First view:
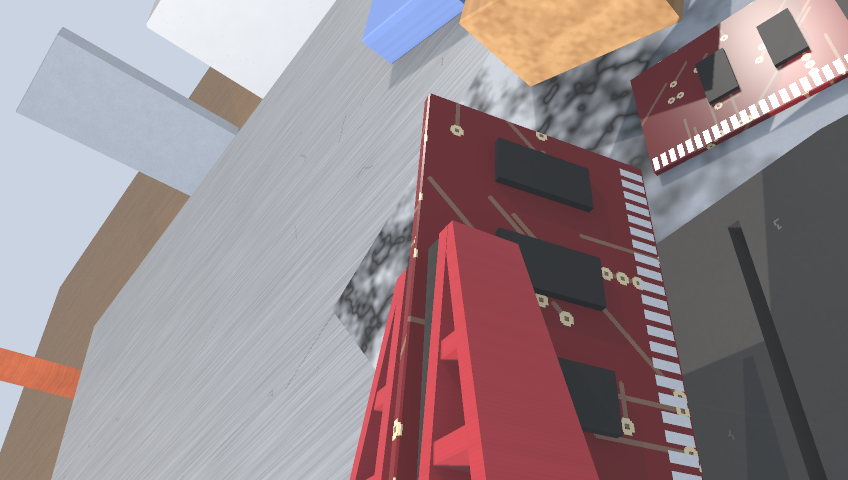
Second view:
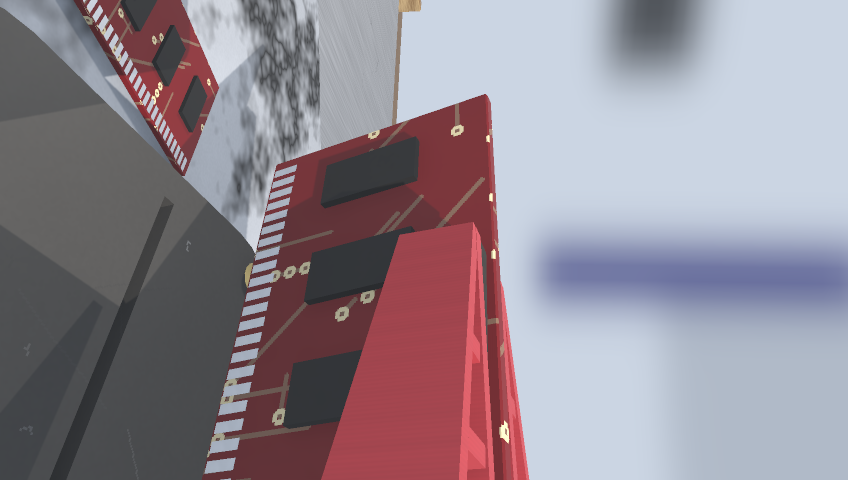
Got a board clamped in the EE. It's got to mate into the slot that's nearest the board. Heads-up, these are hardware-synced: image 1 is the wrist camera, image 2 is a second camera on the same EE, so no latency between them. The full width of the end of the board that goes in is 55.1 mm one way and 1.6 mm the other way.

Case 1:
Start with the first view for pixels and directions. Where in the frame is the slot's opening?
(792, 402)

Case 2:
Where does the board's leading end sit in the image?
(673, 352)

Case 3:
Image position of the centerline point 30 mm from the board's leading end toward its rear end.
(428, 287)

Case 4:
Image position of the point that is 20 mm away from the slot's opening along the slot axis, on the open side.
(671, 370)

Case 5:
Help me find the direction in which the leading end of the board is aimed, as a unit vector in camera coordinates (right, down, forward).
[0.92, 0.26, 0.28]

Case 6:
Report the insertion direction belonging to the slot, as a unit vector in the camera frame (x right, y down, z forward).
[0.89, 0.27, 0.36]

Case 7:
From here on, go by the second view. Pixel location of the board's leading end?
(238, 342)

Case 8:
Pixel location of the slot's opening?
(100, 373)

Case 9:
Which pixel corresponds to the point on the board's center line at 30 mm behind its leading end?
(479, 289)

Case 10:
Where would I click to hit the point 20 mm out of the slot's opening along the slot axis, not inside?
(235, 357)

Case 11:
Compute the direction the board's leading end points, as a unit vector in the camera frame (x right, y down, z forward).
[-0.91, 0.23, 0.35]

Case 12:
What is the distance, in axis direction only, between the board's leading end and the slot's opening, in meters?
0.0195 m

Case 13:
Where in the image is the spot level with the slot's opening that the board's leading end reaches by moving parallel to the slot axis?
(109, 358)

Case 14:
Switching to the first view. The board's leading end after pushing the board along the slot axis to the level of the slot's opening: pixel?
(790, 385)

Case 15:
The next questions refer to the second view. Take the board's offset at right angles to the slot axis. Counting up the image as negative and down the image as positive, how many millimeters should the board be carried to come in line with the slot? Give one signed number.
+1.7 mm

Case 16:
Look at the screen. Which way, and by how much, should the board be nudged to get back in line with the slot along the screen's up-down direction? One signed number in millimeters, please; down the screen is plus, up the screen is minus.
+1.7 mm

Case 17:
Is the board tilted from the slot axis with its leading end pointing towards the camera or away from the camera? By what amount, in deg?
Away, 3 degrees

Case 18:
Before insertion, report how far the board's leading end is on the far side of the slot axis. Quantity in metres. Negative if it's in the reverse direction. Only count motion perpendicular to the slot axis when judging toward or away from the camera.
+0.0014

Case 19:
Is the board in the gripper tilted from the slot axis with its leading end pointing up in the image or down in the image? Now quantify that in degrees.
Down, 4 degrees

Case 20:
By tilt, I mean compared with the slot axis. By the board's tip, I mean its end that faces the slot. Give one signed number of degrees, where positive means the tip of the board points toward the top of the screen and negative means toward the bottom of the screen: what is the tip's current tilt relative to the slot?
-4

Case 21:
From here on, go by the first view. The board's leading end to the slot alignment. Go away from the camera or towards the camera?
Towards

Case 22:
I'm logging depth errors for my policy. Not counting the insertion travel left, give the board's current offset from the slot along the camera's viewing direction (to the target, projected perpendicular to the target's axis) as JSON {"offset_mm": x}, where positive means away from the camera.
{"offset_mm": 0.8}
